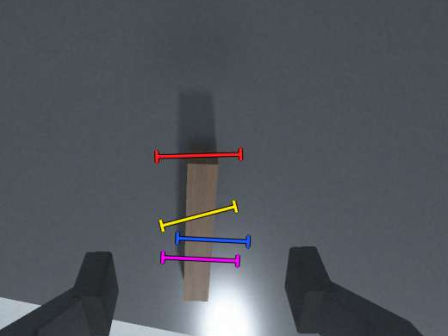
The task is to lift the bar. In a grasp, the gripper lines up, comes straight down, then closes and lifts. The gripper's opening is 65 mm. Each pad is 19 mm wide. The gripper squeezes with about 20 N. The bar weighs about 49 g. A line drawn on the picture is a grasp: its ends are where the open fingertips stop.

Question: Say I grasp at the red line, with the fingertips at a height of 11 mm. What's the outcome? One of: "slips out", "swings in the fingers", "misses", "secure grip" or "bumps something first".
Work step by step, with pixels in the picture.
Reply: Open fingertips: (156, 156) and (240, 154)
Way in: clear.
The fingers overlap it by 13 mm from their tips.
Width at the pads: 23 mm
Once gripped, the pads press on it head-on.
Weight: about 49 g
Center of mass: (198, 232), 71 mm horizontally from the middle of where it's gripped
The pads can hold that.
Answer: secure grip
